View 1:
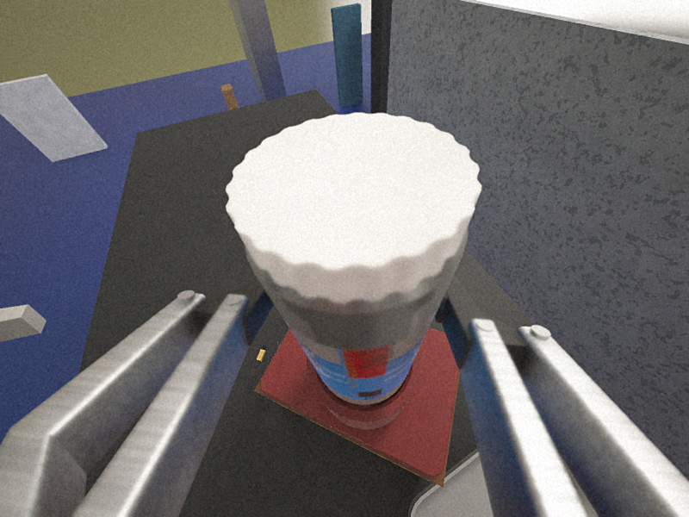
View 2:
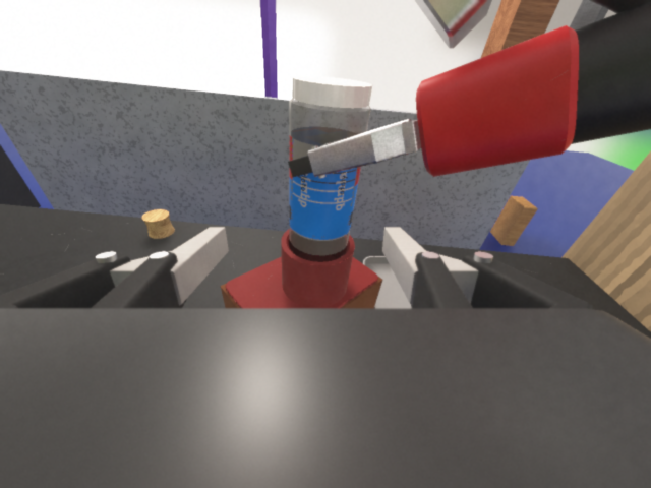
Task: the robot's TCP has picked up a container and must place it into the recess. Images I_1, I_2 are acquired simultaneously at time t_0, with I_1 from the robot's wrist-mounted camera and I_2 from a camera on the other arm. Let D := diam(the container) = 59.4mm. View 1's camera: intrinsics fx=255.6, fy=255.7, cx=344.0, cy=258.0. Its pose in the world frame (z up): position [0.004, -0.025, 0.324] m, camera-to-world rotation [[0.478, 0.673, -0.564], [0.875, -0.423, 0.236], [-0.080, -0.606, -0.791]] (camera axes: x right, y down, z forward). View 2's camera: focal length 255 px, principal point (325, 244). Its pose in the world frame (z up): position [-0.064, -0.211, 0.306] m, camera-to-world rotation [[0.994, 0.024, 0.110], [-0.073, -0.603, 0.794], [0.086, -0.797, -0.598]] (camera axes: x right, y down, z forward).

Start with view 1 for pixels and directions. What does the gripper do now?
It's lined up and straight, so guide it straight in.
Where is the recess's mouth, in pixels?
(362, 354)
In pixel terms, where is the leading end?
(362, 353)
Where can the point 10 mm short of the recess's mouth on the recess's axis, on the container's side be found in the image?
(362, 349)
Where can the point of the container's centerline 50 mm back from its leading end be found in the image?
(360, 321)
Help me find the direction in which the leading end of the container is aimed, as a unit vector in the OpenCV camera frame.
[0.08, 0.61, 0.79]
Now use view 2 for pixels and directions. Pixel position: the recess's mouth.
(318, 241)
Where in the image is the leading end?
(318, 238)
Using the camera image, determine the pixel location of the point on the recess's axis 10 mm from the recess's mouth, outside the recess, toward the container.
(318, 233)
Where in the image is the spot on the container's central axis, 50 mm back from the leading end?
(322, 193)
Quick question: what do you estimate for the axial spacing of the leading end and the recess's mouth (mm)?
4 mm
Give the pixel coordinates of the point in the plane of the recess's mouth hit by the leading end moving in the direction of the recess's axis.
(318, 241)
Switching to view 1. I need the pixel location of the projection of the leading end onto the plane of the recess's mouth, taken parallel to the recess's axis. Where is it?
(362, 354)
